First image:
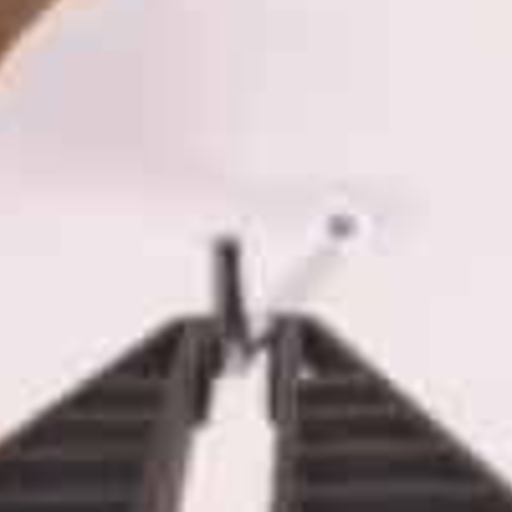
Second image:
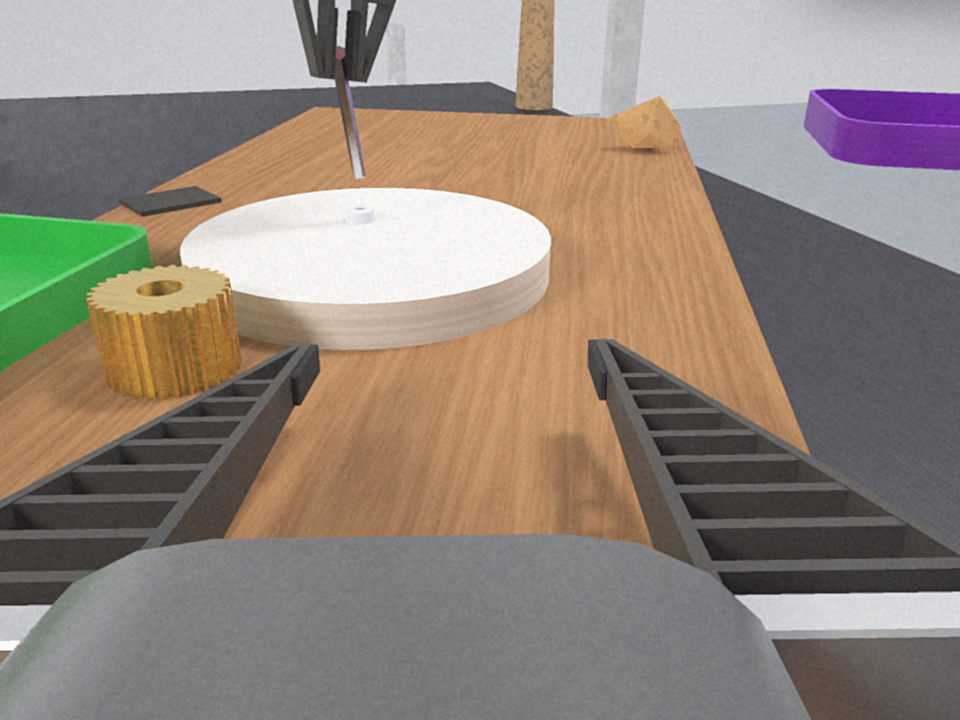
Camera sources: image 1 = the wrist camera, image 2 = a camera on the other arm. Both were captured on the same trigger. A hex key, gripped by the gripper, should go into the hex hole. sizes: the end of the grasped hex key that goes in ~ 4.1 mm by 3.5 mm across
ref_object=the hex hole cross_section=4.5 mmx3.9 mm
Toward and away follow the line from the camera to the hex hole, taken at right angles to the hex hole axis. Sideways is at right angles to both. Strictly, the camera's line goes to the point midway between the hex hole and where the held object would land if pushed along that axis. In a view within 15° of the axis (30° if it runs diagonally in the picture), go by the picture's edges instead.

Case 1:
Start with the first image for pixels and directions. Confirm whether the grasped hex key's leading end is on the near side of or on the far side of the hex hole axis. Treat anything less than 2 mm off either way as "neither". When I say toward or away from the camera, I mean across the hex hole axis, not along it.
neither
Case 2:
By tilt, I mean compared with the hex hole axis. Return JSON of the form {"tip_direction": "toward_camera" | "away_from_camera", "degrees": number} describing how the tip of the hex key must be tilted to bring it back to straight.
{"tip_direction": "away_from_camera", "degrees": 4}
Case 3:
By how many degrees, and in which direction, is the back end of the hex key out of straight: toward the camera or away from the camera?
4°, away from the camera
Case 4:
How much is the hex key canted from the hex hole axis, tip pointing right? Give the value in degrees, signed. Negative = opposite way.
7
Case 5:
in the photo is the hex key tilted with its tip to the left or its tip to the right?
right
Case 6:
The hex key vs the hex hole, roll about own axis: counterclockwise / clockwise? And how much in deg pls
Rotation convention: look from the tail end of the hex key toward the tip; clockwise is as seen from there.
Unclear from this view: probably between 33 degrees clockwise and 9 degrees counterclockwise. I'd look again from closer, or from another side.
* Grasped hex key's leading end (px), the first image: [330, 256]
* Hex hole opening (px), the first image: [340, 226]
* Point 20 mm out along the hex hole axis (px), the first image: [318, 270]
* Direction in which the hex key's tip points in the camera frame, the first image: [0.29, -0.34, 0.89]
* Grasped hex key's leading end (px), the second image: [359, 177]
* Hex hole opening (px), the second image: [359, 208]
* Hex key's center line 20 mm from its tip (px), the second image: [347, 112]
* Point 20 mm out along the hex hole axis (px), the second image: [356, 144]
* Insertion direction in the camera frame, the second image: [-0.01, 0.89, 0.45]
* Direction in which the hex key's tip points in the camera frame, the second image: [0.10, 0.85, 0.52]
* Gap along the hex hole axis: 10 mm
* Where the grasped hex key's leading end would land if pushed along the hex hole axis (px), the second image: [361, 208]
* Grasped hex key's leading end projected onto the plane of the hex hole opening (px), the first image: [340, 234]
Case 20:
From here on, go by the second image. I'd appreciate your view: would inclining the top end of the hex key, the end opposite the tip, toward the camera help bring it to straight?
No
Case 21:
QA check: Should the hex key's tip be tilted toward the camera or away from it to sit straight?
The tip should be tilted 4° toward the camera.
